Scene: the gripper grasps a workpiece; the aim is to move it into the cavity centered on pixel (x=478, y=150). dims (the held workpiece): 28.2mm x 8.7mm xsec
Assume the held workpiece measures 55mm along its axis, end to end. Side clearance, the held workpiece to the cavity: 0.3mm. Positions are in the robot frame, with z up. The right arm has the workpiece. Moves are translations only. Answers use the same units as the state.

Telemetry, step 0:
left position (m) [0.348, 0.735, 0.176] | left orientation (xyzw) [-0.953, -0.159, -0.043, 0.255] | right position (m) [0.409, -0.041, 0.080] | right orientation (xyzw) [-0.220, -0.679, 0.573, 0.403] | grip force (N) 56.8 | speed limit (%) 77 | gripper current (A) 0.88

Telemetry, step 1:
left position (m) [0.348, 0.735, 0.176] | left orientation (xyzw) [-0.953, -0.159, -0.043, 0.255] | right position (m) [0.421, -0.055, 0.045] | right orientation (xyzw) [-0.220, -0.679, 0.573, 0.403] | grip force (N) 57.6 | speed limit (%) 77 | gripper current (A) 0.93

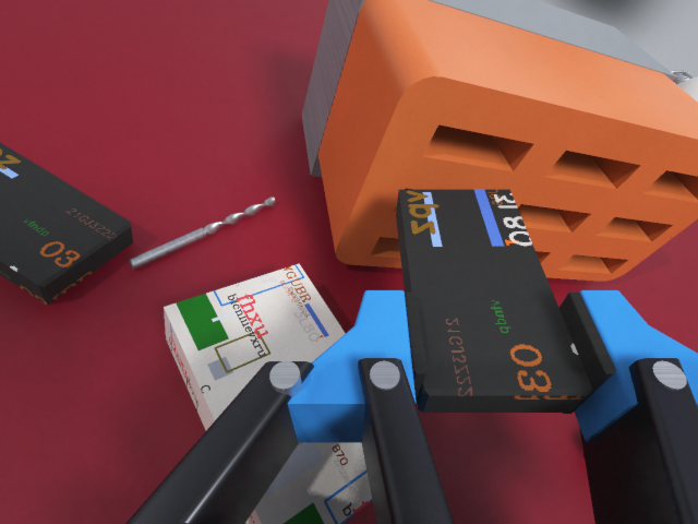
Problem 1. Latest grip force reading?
57.6 N
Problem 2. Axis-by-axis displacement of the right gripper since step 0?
[0.012, -0.014, -0.035]
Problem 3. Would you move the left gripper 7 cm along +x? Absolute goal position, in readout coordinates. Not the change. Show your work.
Now at [0.348, 0.735, 0.176]
Move by [0.070, 0.000, 0.000]
x: 0.348 + 0.070 = 0.418
y: 0.735 + 0.000 = 0.735
z: 0.176 + 0.000 = 0.176
Final answer: [0.418, 0.735, 0.176]
